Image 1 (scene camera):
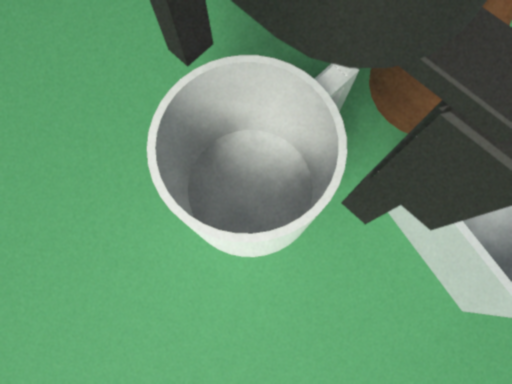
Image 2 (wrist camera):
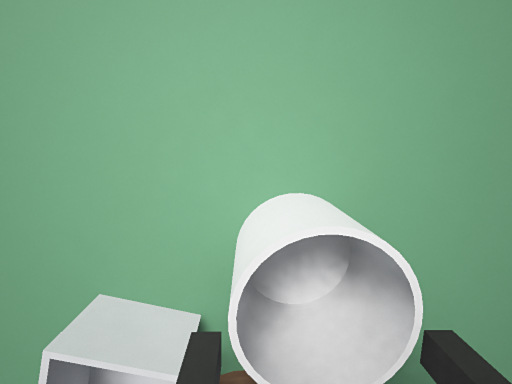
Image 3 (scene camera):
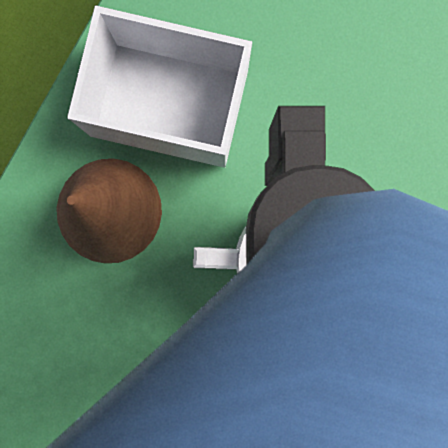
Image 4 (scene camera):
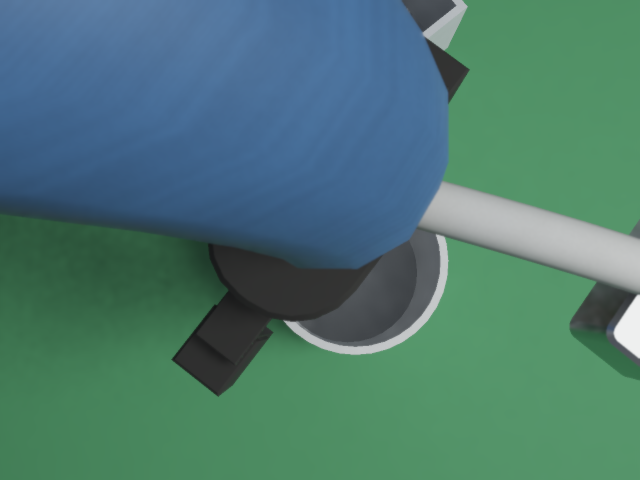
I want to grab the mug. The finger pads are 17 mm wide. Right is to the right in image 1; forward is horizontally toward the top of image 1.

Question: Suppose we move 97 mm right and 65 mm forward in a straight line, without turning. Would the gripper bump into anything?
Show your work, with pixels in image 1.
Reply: Path of the gripper's tip: (273, 120) to (463, 2)
Height above the table: 72 mm to 72 mm
Nothing is in the way.
Answer: No
